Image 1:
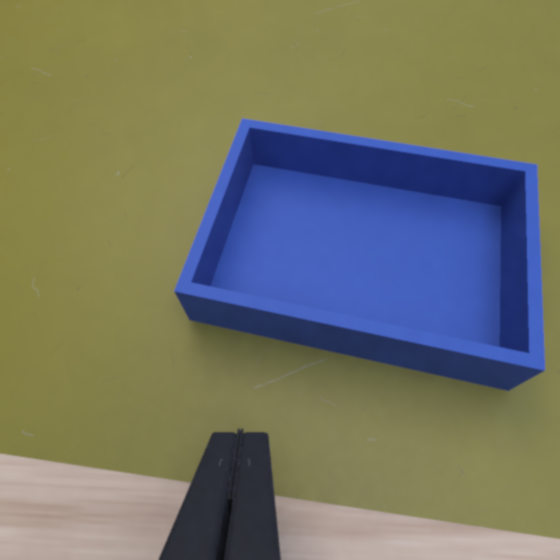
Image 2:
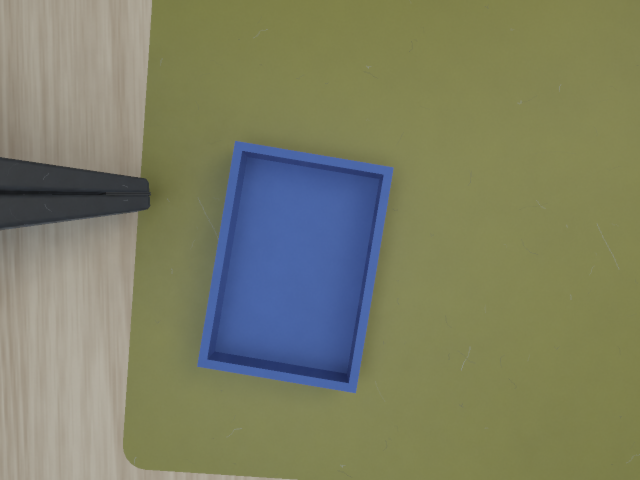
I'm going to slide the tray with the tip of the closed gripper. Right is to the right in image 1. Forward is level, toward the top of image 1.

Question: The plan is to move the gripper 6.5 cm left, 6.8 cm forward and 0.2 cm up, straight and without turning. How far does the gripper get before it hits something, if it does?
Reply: All the way

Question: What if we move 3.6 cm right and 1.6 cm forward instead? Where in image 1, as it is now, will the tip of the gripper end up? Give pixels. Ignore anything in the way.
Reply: [377, 390]

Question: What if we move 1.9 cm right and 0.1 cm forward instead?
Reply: [316, 450]
